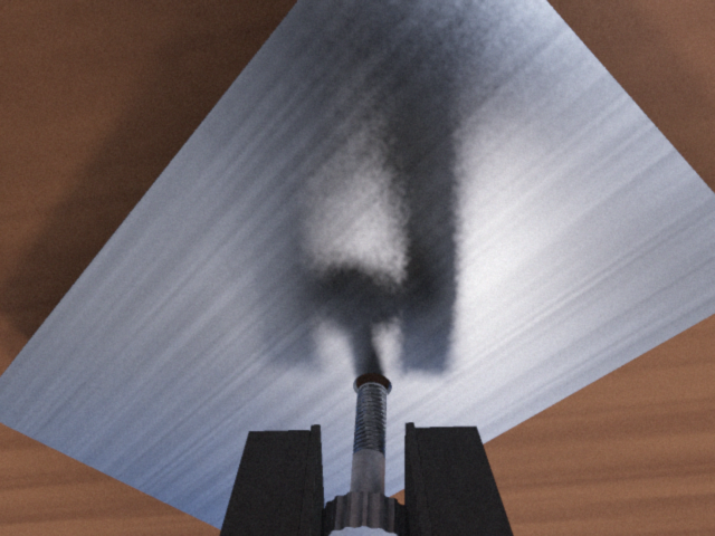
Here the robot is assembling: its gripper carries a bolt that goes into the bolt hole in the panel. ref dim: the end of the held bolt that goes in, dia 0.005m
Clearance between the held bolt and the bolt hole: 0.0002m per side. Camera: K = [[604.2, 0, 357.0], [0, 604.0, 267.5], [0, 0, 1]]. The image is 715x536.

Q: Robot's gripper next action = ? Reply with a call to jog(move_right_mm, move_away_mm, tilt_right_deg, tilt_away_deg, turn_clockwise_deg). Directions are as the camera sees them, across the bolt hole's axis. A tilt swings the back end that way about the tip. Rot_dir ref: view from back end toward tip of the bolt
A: jog(0.0, -0.1, 0, 0, 0)
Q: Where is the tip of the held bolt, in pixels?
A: (372, 391)
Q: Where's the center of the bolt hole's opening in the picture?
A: (372, 386)
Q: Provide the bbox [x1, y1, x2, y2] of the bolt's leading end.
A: [357, 381, 386, 401]
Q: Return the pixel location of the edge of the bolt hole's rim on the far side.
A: (371, 397)
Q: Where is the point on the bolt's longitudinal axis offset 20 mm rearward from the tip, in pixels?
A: (366, 503)
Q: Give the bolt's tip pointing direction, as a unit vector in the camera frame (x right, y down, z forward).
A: [0.06, -0.60, 0.80]
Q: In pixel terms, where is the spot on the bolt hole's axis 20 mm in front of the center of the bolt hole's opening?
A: (366, 496)
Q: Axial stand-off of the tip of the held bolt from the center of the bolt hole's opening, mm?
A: 1.0 mm
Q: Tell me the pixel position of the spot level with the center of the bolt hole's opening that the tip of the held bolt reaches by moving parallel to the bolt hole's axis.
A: (372, 387)
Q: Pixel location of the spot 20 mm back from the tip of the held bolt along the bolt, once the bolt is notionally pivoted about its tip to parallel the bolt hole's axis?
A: (366, 503)
